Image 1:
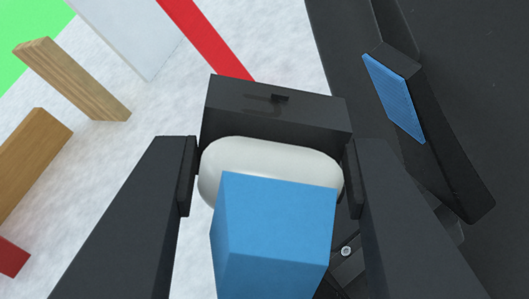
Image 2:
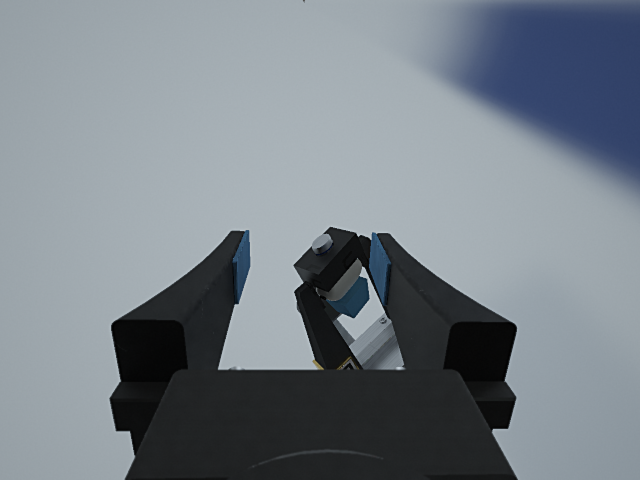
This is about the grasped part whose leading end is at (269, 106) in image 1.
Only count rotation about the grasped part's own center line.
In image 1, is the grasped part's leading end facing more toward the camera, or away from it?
away
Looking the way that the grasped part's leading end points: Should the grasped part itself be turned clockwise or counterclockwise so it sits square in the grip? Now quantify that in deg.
11 deg counterclockwise
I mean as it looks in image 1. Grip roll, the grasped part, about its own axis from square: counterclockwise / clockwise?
clockwise
